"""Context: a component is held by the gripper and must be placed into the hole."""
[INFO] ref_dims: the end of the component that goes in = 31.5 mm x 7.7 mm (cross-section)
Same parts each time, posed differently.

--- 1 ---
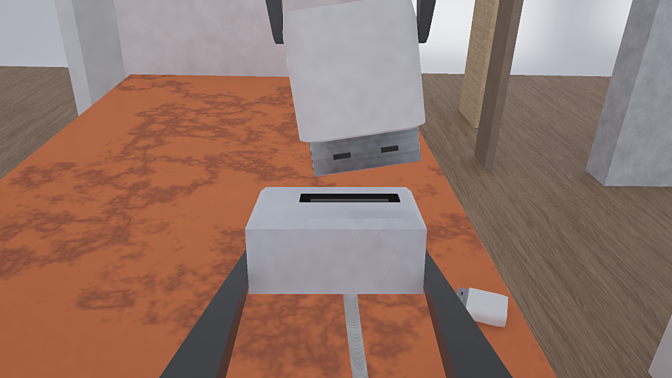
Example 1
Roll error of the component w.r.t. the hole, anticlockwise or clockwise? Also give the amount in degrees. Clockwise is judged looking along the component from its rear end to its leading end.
Anticlockwise, 3 degrees
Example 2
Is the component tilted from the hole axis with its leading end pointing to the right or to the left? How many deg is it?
Right, 8 degrees
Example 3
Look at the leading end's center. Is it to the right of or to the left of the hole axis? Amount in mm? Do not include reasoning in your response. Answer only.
Right, 5.1 mm
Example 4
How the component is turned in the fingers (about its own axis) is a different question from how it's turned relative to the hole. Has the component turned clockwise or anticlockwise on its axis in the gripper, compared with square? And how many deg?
0 degrees
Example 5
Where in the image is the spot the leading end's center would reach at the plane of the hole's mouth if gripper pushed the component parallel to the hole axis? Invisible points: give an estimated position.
(365, 207)
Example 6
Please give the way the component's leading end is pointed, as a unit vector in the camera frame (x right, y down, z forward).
[0.14, 0.94, 0.31]

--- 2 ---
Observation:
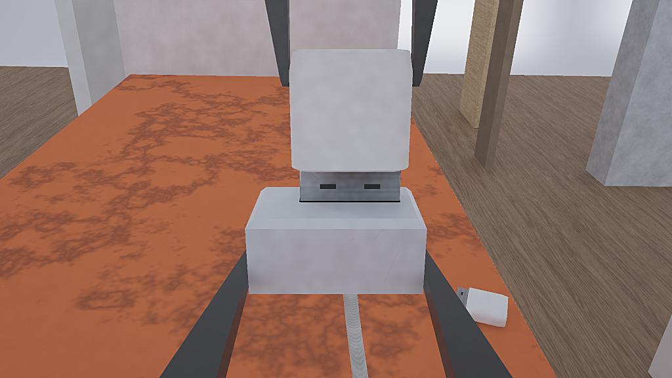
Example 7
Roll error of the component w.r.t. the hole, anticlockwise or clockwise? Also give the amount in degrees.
0 degrees
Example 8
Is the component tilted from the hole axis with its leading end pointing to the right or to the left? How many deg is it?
0 degrees
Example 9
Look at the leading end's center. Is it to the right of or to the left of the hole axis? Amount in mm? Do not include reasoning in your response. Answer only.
0.0 mm
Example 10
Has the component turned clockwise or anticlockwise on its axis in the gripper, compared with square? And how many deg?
0 degrees
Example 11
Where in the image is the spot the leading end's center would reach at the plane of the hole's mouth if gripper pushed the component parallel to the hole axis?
(349, 197)
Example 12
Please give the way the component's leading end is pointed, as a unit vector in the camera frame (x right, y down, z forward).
[0.00, 0.95, 0.33]

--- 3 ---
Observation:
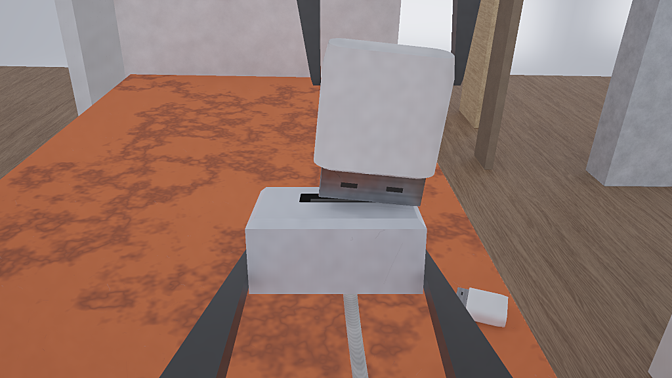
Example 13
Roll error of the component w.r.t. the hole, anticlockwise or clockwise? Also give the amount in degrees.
0 degrees
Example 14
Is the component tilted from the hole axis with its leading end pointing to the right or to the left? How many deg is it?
Left, 6 degrees
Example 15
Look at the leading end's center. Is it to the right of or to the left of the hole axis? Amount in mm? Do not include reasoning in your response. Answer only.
Right, 6.2 mm
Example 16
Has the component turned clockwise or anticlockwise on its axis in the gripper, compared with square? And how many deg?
0 degrees
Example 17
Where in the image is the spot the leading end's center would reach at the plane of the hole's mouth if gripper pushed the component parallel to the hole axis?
(368, 203)
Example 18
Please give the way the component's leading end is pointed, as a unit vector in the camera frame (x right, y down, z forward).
[-0.10, 0.89, 0.45]
